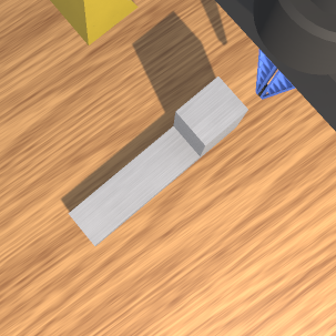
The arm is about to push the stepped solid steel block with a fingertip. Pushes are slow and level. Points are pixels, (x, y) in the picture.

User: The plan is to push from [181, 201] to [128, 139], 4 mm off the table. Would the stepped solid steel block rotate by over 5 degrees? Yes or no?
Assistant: Yes
